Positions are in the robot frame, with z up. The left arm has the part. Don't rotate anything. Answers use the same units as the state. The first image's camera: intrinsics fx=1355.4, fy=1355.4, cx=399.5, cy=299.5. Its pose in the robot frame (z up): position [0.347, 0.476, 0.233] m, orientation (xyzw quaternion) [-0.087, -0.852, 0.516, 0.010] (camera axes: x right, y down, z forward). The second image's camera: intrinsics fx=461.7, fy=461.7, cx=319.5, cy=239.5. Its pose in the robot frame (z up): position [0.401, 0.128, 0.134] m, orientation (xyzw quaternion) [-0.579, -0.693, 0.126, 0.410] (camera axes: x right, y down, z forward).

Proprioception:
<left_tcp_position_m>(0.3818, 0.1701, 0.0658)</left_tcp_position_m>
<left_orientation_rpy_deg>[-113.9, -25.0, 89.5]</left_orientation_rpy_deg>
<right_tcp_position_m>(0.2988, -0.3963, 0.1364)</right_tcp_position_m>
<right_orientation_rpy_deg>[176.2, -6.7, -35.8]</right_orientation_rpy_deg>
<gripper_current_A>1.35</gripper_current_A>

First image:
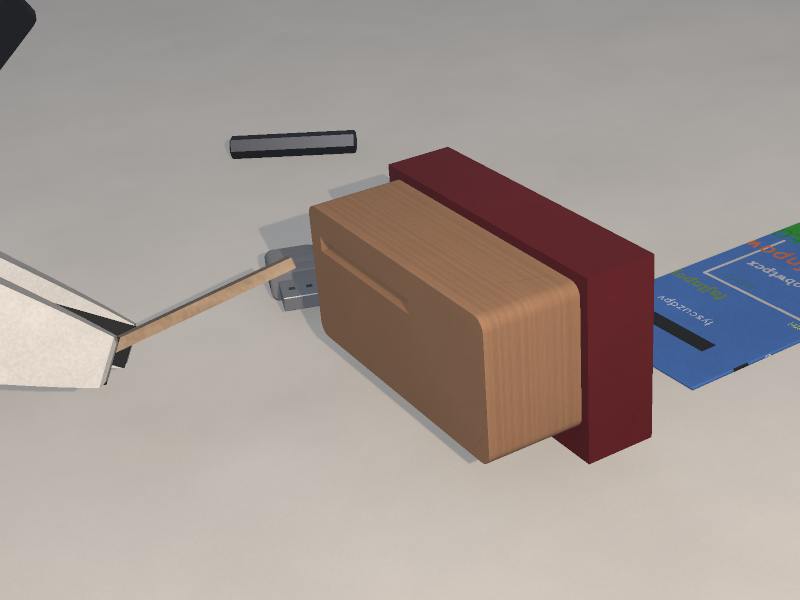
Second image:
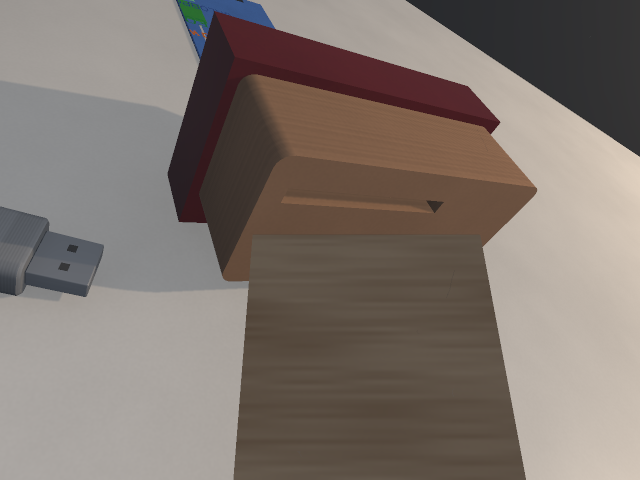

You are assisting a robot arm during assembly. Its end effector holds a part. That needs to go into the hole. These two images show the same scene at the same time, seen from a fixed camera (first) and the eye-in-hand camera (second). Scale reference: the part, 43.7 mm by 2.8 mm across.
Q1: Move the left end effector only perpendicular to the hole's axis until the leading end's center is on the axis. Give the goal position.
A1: (0.3777, 0.1804, 0.0620)

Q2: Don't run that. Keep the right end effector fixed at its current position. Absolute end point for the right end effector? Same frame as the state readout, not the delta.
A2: (0.2988, -0.3963, 0.1364)
